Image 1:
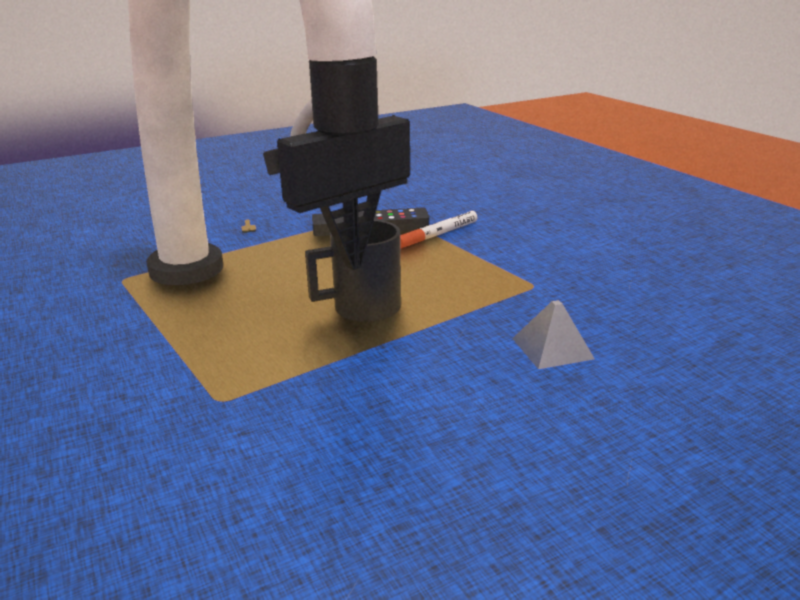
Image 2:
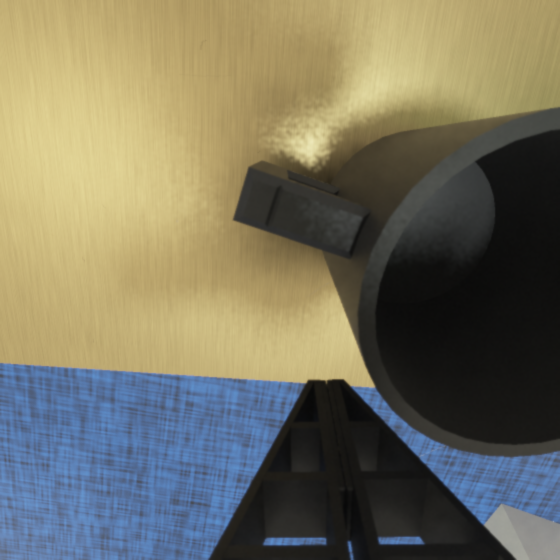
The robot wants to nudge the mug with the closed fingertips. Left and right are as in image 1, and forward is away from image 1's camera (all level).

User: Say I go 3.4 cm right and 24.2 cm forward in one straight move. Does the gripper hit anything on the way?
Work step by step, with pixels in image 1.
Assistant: Path of the gripper's tip: [353, 266] to [390, 188]
Height above the table: 7.1 cm to 7.1 cm
After 0.4 cm, a finger hits the mug at [357, 245].
Answer: Yes
